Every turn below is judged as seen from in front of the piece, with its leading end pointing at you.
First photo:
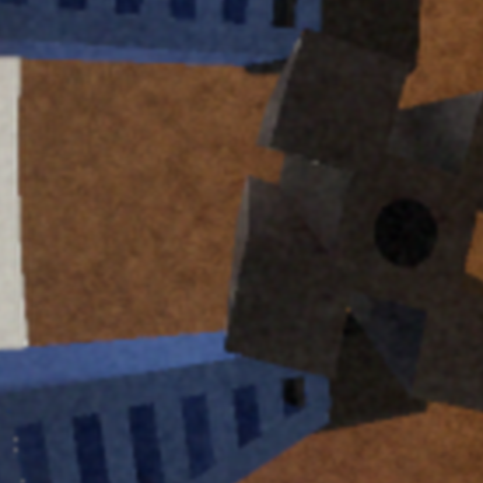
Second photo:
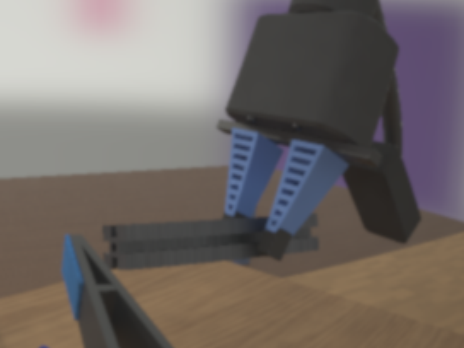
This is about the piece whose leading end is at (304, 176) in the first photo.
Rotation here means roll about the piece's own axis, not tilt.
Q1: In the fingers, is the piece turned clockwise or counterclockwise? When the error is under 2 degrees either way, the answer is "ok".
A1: counterclockwise
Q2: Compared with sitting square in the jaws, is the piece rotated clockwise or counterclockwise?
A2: counterclockwise
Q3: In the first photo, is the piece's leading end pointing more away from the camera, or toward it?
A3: away
